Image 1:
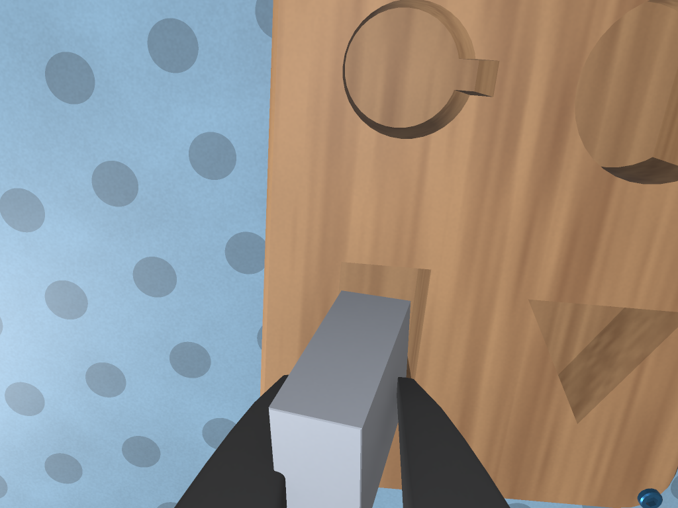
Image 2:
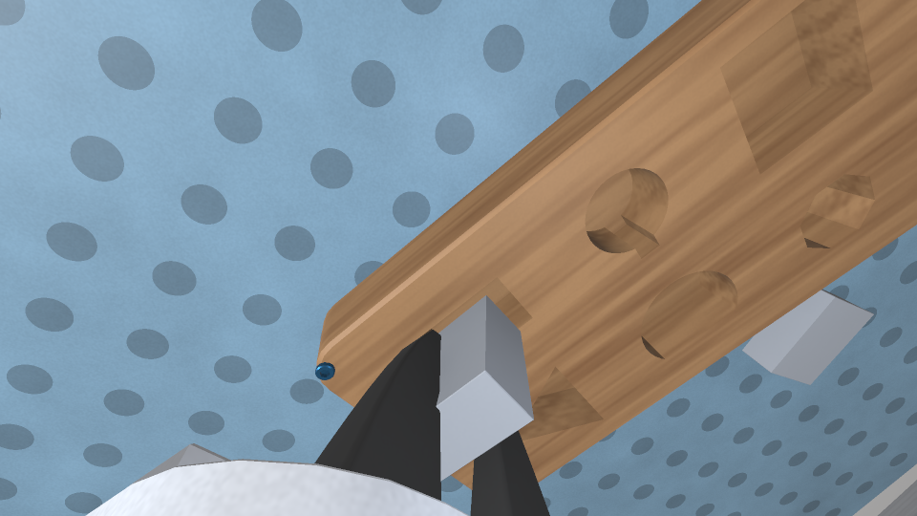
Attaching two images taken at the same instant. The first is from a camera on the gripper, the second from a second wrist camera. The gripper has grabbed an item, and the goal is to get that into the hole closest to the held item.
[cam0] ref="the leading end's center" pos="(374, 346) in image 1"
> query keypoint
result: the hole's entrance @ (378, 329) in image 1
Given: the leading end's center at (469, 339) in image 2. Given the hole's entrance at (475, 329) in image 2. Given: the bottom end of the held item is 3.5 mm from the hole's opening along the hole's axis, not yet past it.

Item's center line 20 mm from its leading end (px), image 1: (348, 406)
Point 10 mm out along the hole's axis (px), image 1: (380, 351)
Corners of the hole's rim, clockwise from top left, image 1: (341, 261), (431, 269), (413, 390), (330, 383)
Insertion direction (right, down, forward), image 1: [0.03, -0.34, 0.94]
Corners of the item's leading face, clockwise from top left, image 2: (420, 347), (486, 294), (520, 331), (453, 380)
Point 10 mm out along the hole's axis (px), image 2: (483, 349)
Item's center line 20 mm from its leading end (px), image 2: (465, 379)
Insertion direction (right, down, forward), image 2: [-0.18, -0.42, 0.89]
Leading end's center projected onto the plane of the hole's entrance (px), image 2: (466, 332)
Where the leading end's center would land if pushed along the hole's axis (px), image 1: (373, 338)
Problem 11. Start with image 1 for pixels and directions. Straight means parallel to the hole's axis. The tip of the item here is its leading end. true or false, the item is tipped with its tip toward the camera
true
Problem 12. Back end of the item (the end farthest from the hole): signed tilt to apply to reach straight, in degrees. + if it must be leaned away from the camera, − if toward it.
-5°
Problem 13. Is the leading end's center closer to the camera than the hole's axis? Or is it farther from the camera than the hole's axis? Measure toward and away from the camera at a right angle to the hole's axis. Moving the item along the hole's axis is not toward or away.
Farther
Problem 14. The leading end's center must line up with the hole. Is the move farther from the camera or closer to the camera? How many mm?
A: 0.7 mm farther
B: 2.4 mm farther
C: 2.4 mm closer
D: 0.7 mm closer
C
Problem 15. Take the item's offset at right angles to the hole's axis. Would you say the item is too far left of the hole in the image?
Yes
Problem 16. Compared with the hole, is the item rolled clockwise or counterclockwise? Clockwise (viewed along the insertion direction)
Counterclockwise
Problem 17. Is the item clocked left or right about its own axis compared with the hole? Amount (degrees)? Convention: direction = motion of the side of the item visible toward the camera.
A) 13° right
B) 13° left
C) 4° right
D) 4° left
D
